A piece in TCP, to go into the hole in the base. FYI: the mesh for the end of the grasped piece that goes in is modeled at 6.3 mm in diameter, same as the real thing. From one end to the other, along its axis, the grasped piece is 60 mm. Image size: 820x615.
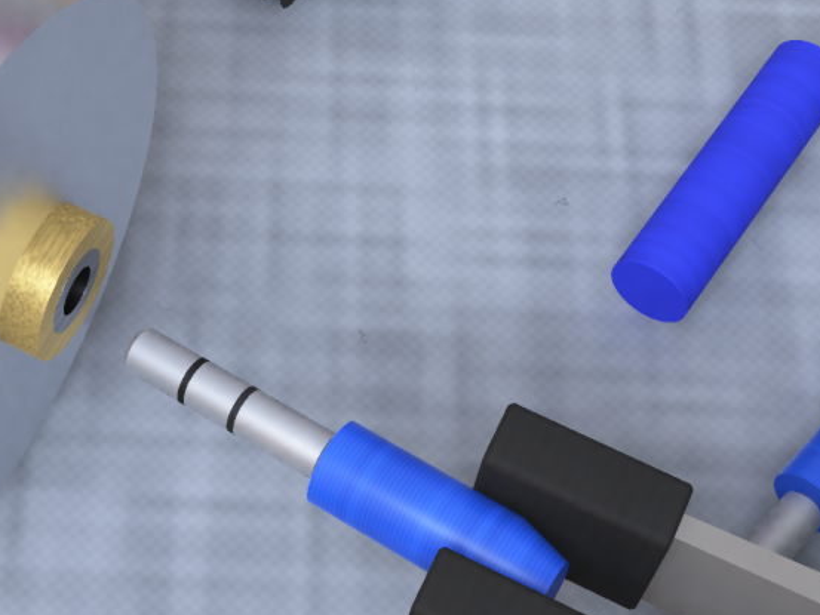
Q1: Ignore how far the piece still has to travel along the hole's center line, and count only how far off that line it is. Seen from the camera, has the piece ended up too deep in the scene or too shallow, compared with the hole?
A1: Too shallow
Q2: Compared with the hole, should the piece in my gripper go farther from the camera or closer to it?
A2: It should go farther from the camera.
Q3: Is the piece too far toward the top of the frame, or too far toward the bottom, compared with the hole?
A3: Too far toward the bottom
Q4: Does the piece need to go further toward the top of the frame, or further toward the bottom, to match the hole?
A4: Further toward the top
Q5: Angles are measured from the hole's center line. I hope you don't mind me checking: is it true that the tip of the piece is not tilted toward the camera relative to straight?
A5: Yes
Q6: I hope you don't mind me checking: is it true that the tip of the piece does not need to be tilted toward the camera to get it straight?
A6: No
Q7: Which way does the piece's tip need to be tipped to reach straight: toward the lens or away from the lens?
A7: Toward the lens, by 8.9°.
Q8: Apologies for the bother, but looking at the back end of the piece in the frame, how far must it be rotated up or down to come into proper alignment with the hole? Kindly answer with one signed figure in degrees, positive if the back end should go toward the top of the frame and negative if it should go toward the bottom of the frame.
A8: +4.2°
